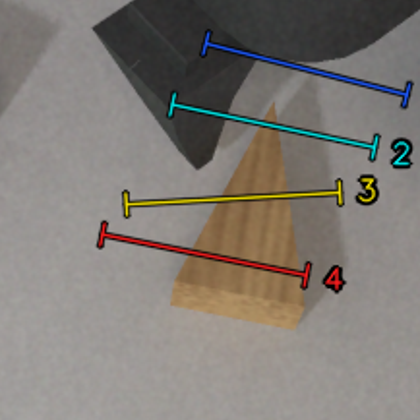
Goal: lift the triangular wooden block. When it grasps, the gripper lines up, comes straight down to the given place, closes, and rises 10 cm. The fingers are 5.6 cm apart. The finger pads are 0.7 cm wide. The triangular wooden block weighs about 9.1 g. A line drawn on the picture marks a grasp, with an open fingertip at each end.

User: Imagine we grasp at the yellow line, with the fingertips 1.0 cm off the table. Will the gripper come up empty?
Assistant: No.
